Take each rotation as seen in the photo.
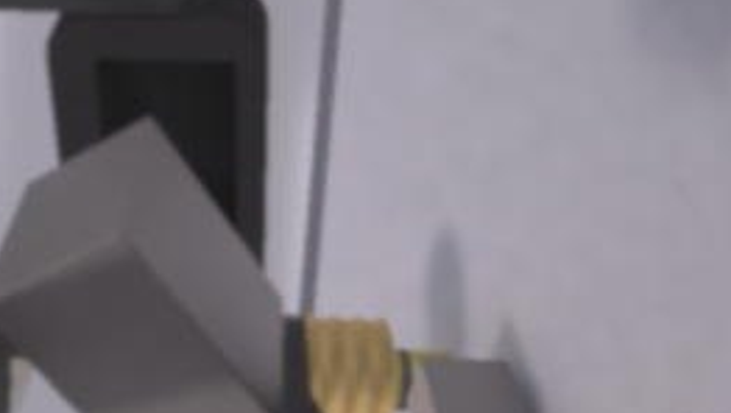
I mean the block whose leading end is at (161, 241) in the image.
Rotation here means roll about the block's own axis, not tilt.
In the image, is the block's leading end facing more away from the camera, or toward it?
away

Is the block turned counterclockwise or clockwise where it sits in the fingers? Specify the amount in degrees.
32° counterclockwise

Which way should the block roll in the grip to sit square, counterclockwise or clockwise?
clockwise
